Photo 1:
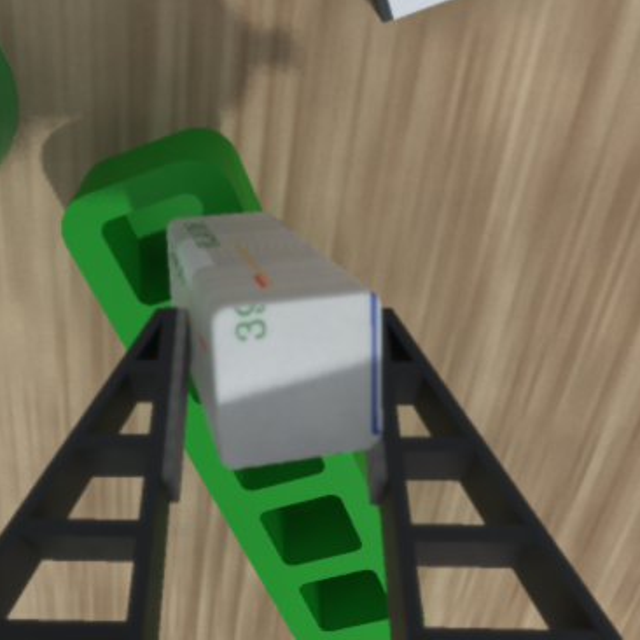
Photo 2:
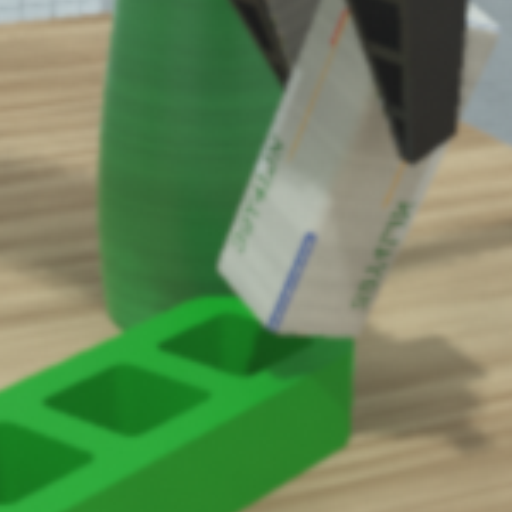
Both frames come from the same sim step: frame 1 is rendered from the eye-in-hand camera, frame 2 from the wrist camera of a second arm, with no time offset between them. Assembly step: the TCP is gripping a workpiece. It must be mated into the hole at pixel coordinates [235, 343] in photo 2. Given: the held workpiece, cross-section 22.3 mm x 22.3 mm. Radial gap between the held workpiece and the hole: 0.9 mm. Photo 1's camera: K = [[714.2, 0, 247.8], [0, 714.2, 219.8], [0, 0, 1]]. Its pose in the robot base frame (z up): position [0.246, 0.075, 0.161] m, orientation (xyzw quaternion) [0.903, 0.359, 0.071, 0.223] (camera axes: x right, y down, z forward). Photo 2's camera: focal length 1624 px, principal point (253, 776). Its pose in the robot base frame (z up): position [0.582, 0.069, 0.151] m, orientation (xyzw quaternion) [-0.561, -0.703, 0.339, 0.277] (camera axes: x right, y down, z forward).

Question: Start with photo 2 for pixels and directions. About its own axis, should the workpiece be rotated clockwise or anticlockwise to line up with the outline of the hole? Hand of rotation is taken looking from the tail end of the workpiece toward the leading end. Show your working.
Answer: Across its leading end, its midline runs from (240, 298) to (334, 305)
Matched to the hole, that would run from (254, 310) to (321, 293)
So it's rolled about 21° clockwise
So: anticlockwise
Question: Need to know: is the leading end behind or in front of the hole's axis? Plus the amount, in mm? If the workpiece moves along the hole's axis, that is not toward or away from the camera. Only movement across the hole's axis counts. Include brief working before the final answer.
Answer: Photo 2: leading end at (288, 301), hole at (235, 343)
Photo 1: leading end at (222, 266), hole at (167, 252)
Let g be the gap along the axis, d the offset away from photo 2's camera, and s the offset to the right in photo 2
s ≈ 10.1 mm
In photo 2 it looks 7.6 mm out along the axis: 0.92 g + 0.39 d - 0.01 s = 7.6
In photo 1 it looks 11.9 mm across the axis (right is positive): -0.97 d + 0.26 s = 11.9
Solving: g = 12.4 mm, d = -9.6 mm
So: 9.6 mm in front
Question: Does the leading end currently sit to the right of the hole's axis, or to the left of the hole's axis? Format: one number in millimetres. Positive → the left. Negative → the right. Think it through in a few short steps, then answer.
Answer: Leading end at (288, 301), hole at (235, 343)
Gap along the axis ≈ 12.5 mm
Pushed straight in, it lands at (287, 364)
Its miss has a component of 51.6 px to the right
Scale that way ≈ 5.11 px/mm
Offset = 51.6 / 5.11 = 10.1 mm
So: -10.1
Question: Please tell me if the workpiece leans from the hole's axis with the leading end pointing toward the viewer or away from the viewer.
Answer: away
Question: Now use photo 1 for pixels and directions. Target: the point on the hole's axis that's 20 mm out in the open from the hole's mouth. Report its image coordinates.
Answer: (154, 300)
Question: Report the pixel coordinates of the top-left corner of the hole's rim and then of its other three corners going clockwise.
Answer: (96, 224), (194, 189), (236, 278), (142, 308)
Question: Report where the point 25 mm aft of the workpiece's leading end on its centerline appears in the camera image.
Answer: (247, 302)
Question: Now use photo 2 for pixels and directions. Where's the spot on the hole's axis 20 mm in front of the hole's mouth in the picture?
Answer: (236, 243)
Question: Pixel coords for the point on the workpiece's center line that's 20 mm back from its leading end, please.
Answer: (329, 205)
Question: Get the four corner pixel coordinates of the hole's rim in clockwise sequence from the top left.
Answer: (149, 347), (226, 310), (320, 339), (246, 379)
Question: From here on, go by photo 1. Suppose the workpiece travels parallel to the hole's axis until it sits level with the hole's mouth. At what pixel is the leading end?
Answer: (226, 238)
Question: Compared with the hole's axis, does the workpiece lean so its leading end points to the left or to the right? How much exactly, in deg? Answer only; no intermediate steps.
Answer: 10° left
